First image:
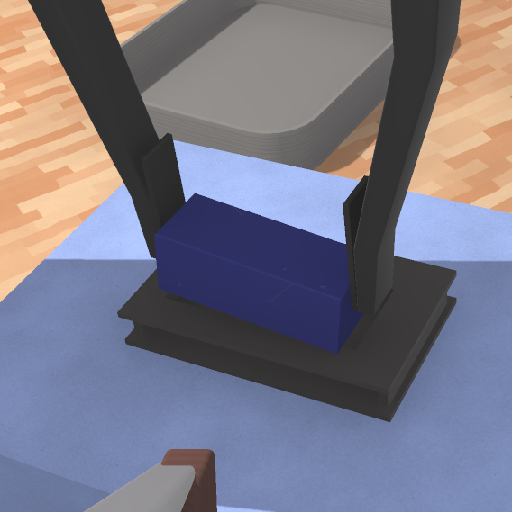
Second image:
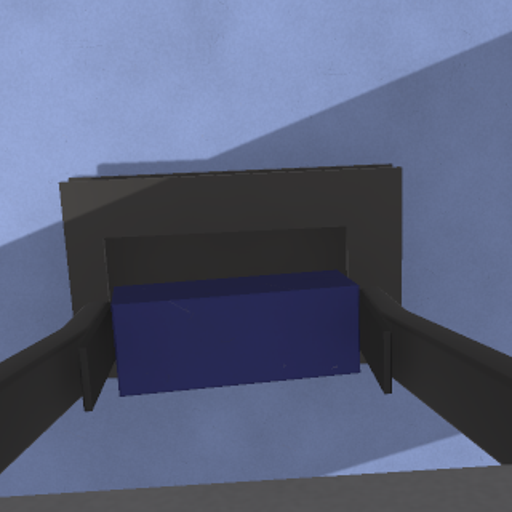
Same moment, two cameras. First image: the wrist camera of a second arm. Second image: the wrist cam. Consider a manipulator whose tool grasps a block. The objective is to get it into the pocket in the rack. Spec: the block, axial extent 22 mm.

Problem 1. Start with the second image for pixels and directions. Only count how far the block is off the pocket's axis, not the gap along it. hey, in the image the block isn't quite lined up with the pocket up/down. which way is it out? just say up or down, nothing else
down
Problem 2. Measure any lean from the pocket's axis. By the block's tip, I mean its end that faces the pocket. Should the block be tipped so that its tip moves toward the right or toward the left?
Its tip should move toward the right.
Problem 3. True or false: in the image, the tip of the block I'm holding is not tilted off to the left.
False
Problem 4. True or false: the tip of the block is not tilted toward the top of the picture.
True
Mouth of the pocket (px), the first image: [278, 293]
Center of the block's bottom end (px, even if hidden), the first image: [264, 298]
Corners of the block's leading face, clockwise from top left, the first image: [198, 248], [366, 307], [336, 353], [160, 289]
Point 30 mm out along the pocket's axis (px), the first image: [267, 216]
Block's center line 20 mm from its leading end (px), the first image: [264, 248]
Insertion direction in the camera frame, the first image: [0.04, 0.77, 0.63]
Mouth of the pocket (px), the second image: [228, 284]
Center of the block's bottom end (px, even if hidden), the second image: [230, 318]
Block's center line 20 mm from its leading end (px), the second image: [239, 338]
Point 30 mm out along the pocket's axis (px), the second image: [228, 313]
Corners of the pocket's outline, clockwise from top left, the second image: [102, 238], [347, 226], [348, 327], [112, 340]
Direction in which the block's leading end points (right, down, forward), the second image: [-0.17, -0.21, 0.96]
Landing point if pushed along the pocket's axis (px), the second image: [230, 313]
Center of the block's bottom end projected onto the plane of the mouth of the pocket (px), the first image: [265, 310]
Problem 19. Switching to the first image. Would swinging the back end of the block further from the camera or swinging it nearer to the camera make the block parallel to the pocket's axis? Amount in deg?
Further, 2.6°
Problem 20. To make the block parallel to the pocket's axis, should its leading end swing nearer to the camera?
Yes
